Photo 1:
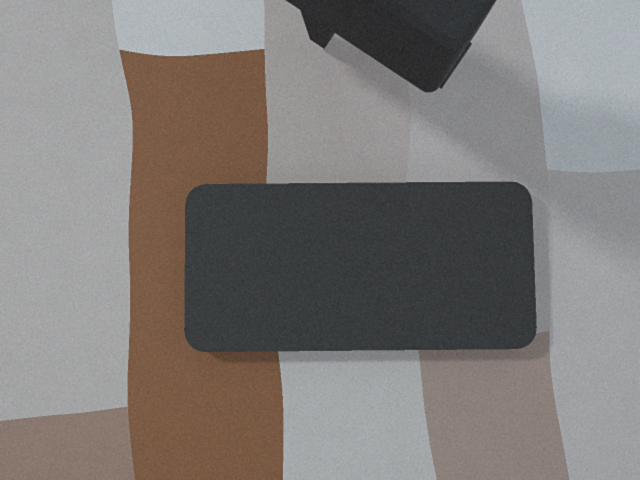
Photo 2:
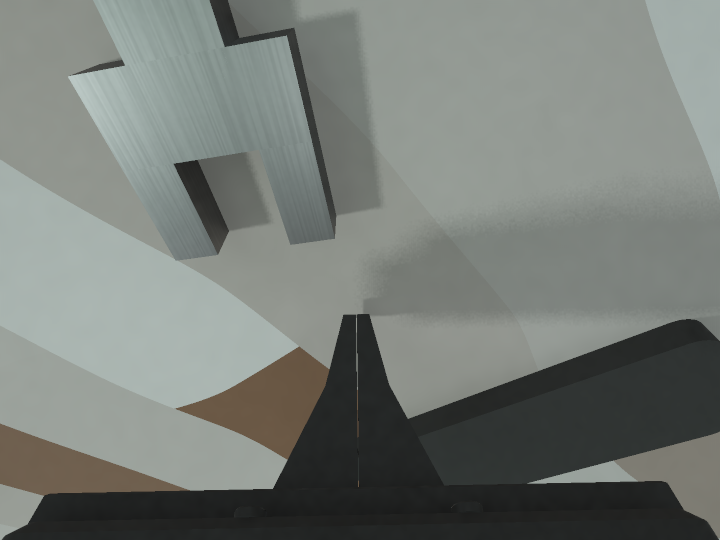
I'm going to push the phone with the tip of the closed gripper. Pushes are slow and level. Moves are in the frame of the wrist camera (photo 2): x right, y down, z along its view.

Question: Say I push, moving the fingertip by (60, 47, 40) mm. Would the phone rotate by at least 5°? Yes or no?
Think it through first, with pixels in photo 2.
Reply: The push goes from (356, 321) to (510, 429).
In photo 2, it goes mostly right.
The center of mass is at (521, 437).
The push's line passes through the center of mass.
Pushing right, through the center of mass, slides it with almost no turn.
Answer: No

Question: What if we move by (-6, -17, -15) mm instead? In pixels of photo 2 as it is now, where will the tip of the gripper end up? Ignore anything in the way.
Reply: (332, 261)
